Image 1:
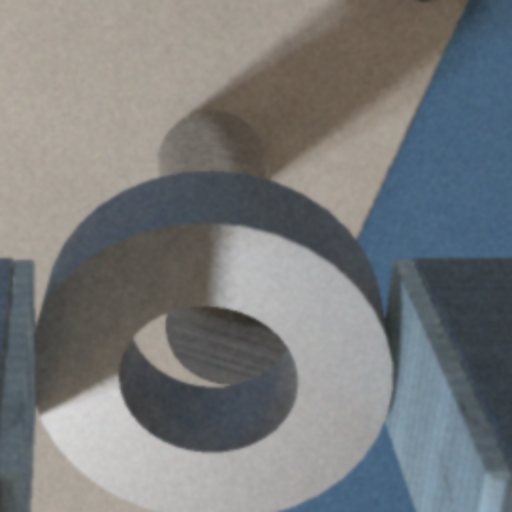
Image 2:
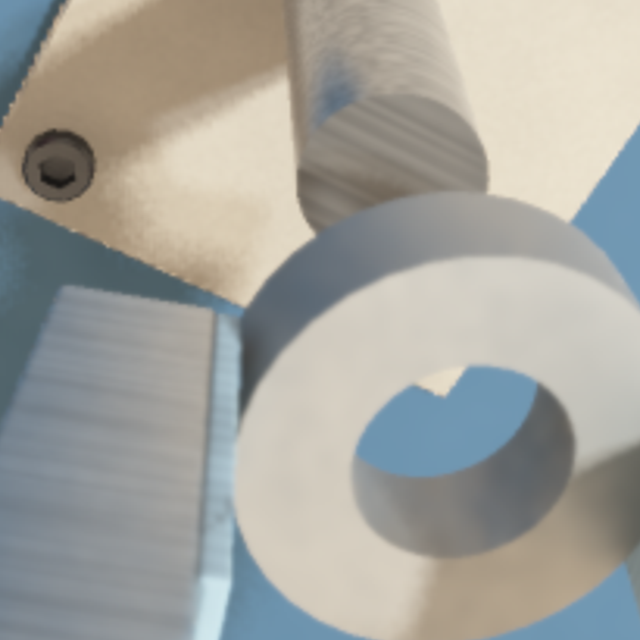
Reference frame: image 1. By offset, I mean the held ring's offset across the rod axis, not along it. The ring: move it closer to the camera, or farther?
Farther
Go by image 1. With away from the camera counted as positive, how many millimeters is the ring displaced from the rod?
-7 mm
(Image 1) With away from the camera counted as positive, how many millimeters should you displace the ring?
7 mm
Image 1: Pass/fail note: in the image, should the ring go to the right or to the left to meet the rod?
To the right
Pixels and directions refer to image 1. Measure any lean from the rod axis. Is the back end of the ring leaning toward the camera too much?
No
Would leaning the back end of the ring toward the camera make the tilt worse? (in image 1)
No
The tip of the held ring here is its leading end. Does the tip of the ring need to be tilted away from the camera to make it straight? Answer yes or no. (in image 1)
yes
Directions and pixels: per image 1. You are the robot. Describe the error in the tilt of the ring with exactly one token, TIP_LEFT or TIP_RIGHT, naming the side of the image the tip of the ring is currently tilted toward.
TIP_RIGHT
